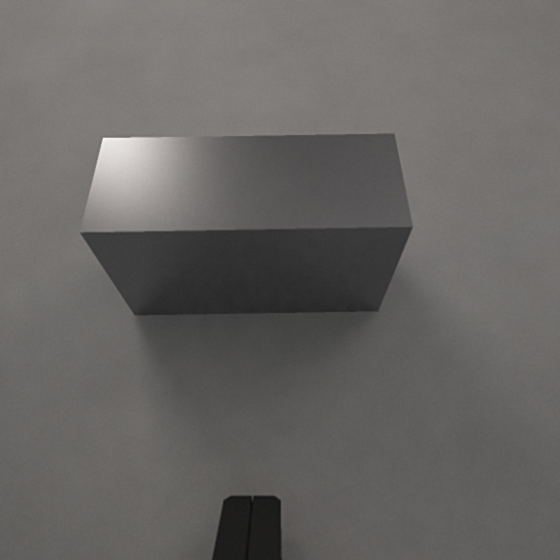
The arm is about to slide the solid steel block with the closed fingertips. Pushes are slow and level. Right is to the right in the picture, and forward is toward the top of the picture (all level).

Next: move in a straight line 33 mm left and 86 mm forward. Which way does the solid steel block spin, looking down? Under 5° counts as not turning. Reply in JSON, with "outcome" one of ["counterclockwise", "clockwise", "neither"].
{"outcome": "clockwise"}

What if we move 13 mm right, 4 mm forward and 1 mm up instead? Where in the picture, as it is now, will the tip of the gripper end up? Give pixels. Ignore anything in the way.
(306, 483)

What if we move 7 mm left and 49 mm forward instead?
(233, 319)

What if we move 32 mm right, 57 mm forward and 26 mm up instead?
(378, 245)
